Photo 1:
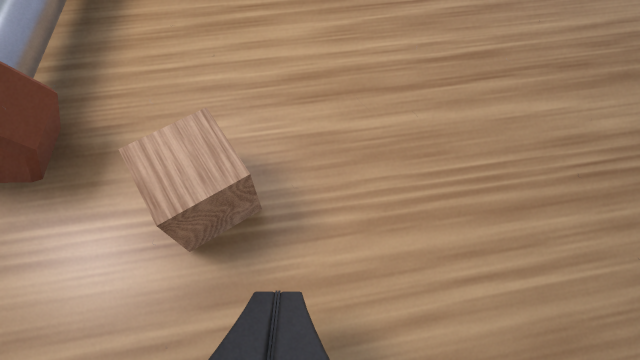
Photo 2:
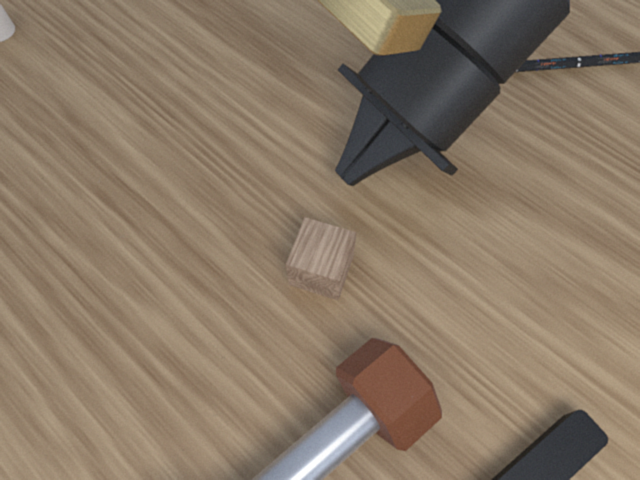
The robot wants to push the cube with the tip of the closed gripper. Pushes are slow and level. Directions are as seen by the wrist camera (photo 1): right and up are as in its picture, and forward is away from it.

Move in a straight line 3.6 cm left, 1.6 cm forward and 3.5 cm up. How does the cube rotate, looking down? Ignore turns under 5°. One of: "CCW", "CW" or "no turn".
CW
